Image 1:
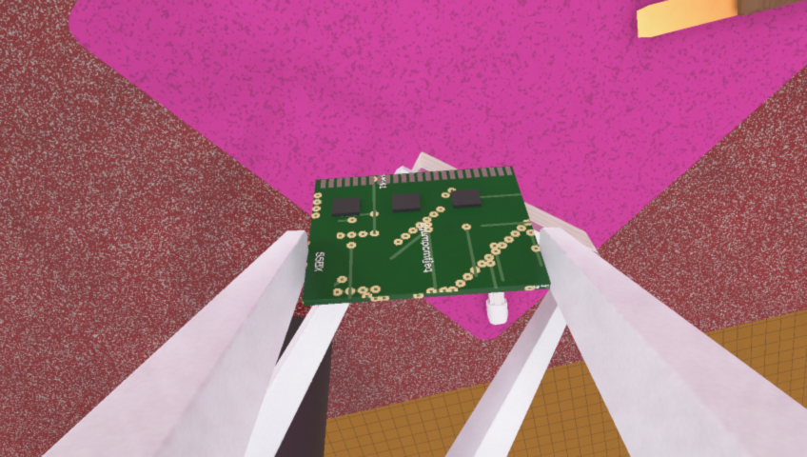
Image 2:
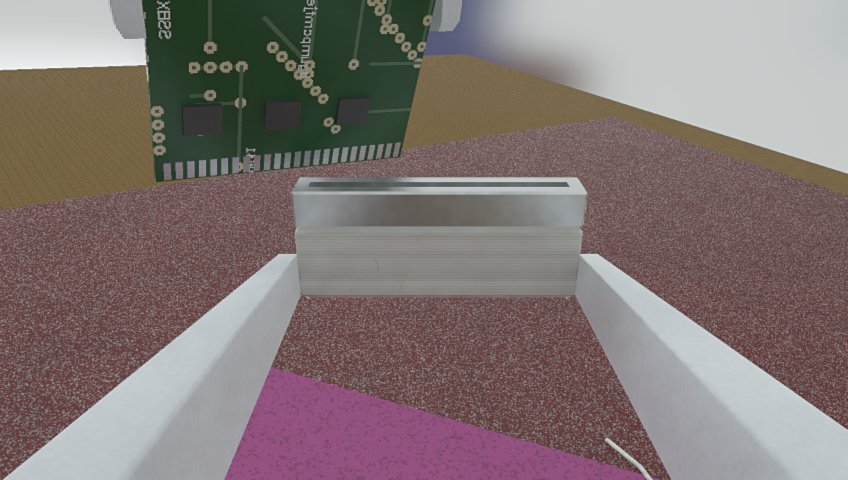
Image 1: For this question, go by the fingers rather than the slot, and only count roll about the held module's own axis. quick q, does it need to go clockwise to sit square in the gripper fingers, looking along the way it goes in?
yes
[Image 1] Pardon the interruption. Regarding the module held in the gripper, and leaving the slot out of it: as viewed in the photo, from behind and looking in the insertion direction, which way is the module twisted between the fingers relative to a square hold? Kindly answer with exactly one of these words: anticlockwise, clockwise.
anticlockwise
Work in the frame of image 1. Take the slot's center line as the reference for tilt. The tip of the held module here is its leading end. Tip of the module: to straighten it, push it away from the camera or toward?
Away
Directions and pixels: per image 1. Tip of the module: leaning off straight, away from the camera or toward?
Toward
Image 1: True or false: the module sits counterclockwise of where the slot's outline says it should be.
True.
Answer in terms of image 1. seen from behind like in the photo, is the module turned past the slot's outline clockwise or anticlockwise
anticlockwise
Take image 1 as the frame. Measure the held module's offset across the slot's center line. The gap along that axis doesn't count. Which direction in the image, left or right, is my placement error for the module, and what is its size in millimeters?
Left, 21.6 mm
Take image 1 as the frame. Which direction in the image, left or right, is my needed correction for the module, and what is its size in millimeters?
Right, 21.6 mm
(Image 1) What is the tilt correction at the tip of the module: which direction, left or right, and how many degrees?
Right, 2°
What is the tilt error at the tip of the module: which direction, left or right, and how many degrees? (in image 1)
Left, 2°
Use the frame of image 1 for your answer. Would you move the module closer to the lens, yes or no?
No
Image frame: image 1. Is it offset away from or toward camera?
Toward
